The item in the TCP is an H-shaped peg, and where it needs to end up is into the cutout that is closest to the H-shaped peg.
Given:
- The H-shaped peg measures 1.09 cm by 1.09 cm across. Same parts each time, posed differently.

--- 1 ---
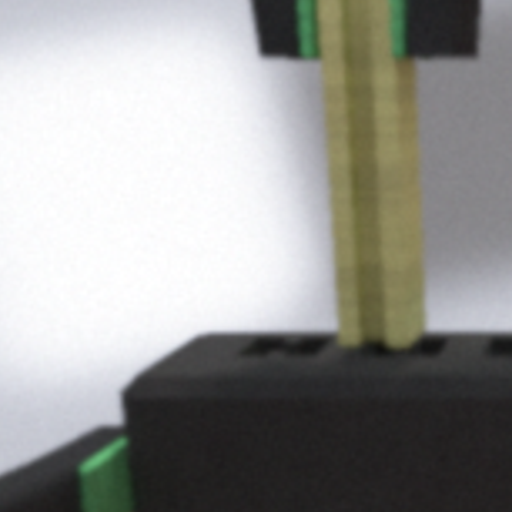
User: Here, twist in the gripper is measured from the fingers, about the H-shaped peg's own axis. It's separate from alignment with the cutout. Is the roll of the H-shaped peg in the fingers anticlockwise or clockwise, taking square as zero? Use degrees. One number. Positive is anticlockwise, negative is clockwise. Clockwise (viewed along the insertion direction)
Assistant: 8
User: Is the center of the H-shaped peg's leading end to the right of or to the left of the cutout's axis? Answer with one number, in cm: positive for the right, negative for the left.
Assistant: -0.33
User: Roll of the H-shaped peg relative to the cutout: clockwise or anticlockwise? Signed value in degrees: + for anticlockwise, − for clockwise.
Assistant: -6
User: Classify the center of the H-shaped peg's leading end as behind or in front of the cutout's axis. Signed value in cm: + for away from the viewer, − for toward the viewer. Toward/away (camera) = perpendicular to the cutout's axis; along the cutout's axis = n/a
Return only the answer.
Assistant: -0.14
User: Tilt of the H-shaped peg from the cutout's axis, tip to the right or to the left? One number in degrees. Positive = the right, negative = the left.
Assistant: 0
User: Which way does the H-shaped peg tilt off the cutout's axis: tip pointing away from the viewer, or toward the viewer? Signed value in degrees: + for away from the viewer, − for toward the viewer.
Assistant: 0

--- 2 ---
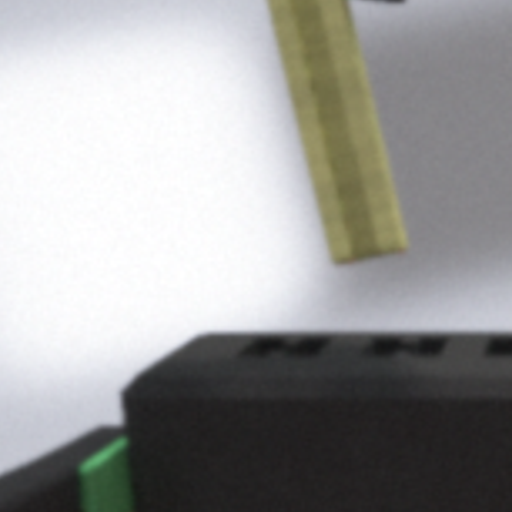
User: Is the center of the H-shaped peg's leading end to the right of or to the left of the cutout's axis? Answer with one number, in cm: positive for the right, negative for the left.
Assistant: -0.46
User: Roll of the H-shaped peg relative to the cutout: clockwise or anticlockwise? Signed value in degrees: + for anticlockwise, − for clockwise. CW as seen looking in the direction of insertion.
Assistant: 5
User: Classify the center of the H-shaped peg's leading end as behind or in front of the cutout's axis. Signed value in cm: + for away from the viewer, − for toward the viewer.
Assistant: 0.26
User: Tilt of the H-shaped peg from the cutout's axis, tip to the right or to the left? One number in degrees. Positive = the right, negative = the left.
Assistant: 11
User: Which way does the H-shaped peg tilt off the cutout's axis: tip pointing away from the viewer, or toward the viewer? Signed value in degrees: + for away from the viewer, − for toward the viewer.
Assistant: -11

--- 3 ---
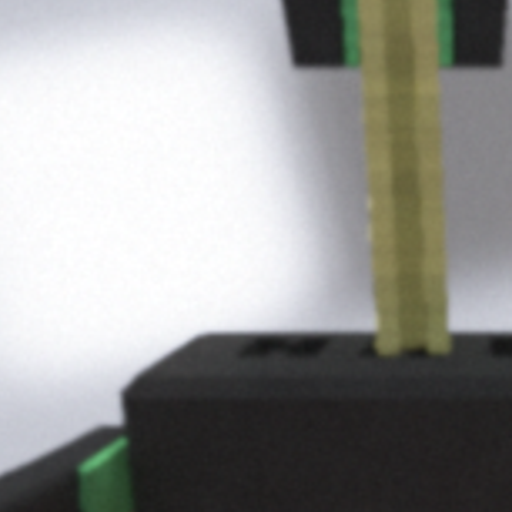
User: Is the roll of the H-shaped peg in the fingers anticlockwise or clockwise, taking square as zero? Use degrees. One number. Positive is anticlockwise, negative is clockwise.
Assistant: 0
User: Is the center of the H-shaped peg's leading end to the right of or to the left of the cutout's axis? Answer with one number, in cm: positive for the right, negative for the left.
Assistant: 0.11
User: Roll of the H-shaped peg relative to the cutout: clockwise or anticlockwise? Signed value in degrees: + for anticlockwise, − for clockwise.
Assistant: 13
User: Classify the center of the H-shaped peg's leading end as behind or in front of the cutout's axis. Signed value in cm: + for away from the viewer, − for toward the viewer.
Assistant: -0.20
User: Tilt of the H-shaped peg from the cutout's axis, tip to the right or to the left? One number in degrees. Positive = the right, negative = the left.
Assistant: 0
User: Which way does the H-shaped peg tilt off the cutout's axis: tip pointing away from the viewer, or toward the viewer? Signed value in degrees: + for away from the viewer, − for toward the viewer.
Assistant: 0
